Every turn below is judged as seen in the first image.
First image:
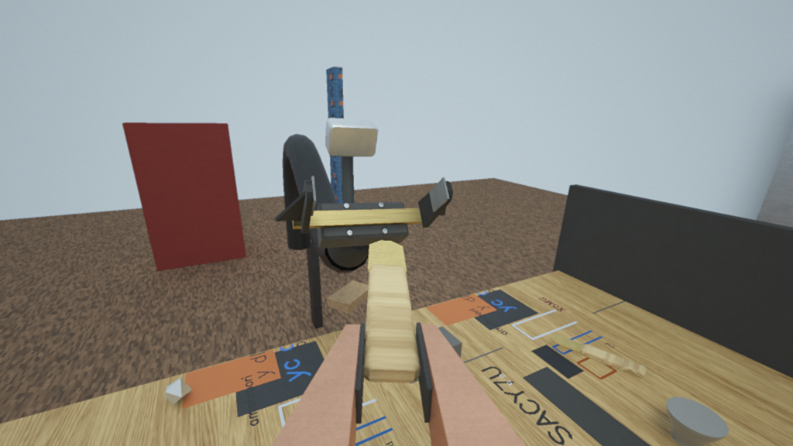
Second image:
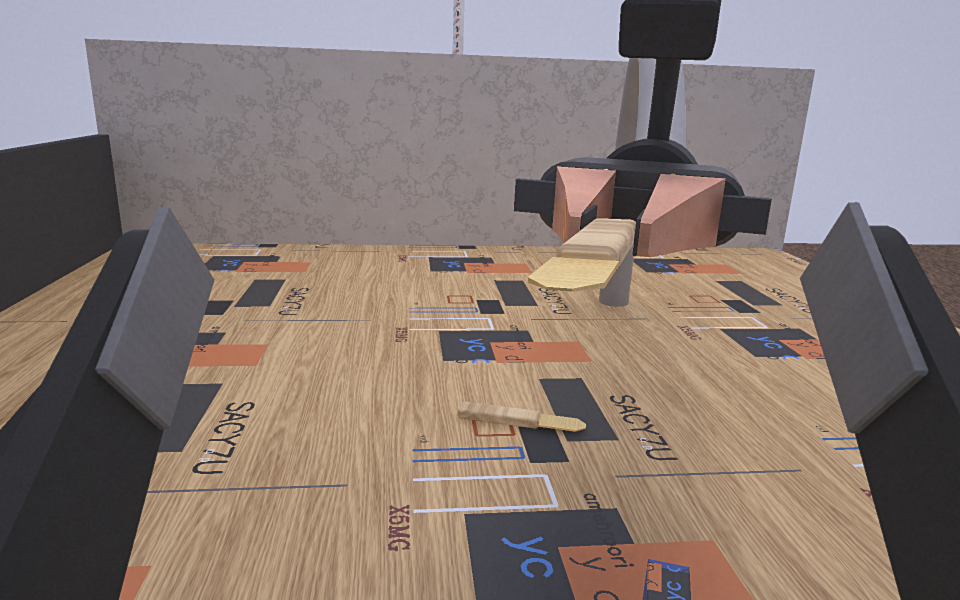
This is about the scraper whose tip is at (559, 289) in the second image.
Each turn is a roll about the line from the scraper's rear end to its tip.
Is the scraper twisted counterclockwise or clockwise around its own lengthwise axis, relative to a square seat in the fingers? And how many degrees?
Clockwise, 3 degrees
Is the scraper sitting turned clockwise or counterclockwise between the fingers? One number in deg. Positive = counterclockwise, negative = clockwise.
-3
